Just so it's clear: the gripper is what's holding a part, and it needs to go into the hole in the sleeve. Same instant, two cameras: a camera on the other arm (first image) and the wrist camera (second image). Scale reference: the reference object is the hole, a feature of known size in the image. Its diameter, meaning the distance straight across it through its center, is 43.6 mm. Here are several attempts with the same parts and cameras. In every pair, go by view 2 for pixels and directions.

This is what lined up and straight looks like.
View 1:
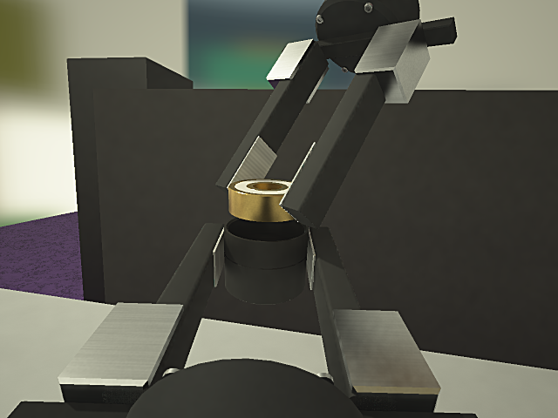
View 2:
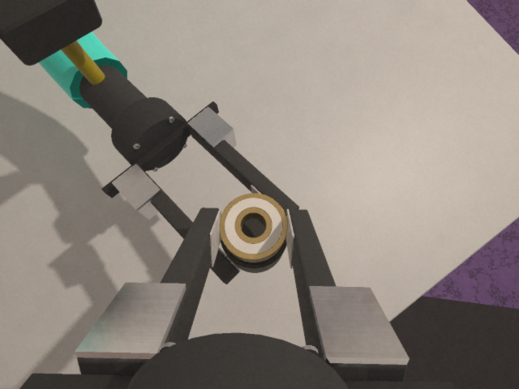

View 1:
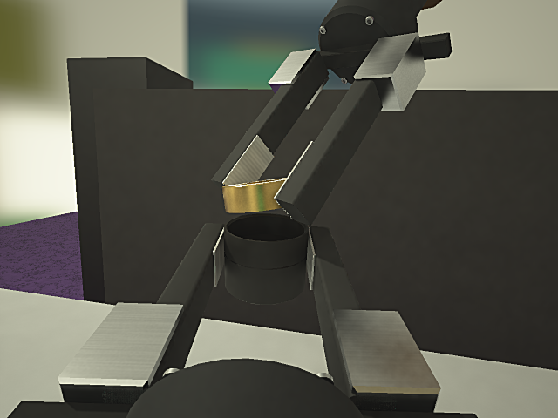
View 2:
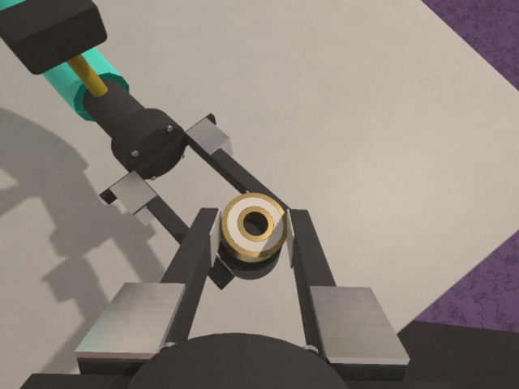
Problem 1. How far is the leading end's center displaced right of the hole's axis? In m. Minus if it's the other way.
0.002
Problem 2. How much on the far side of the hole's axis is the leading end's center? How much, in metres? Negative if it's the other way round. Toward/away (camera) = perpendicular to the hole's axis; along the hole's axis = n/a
0.001
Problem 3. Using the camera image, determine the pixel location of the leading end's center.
[251, 230]
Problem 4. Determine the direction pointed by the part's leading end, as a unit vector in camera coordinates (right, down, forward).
[-0.22, 0.41, 0.88]
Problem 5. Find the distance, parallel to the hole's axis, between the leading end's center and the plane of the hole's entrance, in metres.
0.012 m

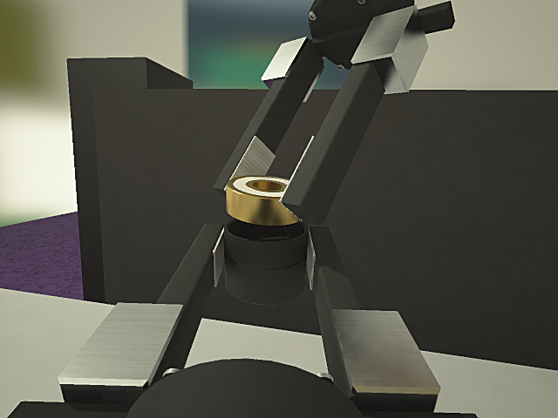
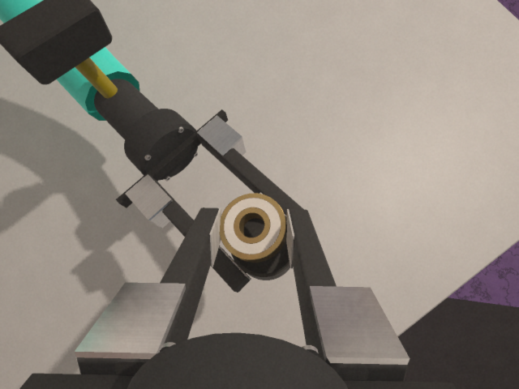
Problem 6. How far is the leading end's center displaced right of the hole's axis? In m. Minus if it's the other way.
-0.005
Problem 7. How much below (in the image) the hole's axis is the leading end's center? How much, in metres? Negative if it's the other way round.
-0.005
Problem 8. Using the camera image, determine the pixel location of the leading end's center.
[255, 229]
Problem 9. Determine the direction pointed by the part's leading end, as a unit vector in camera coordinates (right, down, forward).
[0.16, 0.34, 0.93]
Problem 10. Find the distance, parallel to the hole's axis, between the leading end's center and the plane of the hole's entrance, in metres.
0.012 m

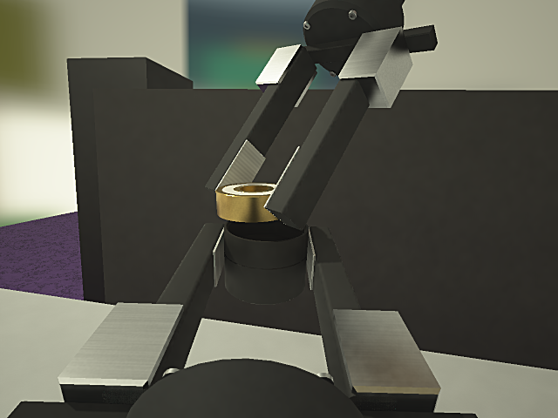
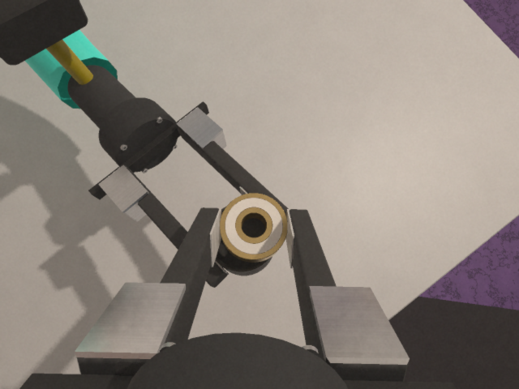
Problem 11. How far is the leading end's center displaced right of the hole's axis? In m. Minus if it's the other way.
0.008
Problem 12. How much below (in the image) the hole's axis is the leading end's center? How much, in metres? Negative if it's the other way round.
-0.002
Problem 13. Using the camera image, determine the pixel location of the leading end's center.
[253, 229]
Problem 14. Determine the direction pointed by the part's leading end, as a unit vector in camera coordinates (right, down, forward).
[-0.05, 0.34, 0.94]
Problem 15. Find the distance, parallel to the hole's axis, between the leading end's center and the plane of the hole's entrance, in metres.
0.007 m

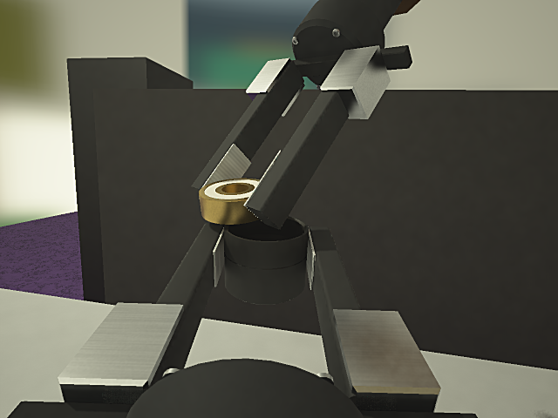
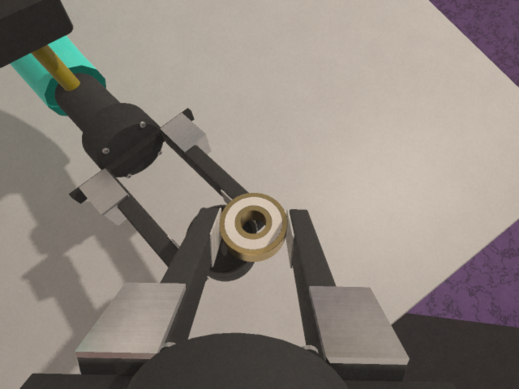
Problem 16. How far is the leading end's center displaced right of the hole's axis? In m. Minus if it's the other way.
0.022
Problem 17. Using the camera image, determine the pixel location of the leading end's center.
[254, 230]
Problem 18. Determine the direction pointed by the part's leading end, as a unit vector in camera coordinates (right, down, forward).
[0.02, 0.50, 0.86]
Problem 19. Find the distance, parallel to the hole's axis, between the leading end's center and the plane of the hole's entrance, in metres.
0.005 m
